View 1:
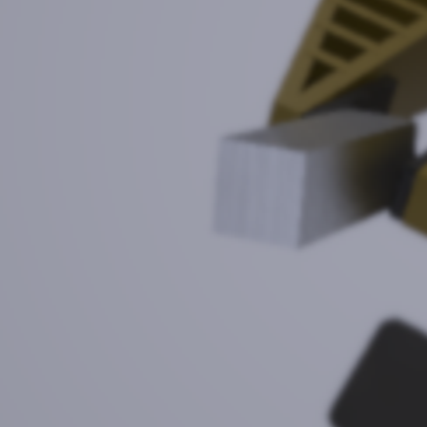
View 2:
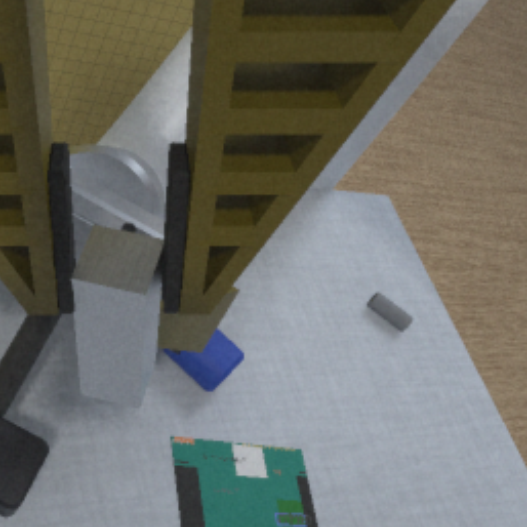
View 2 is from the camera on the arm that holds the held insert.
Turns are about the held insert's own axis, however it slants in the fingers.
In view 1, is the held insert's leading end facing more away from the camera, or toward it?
toward

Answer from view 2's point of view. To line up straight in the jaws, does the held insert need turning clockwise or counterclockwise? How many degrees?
counterclockwise, 16°
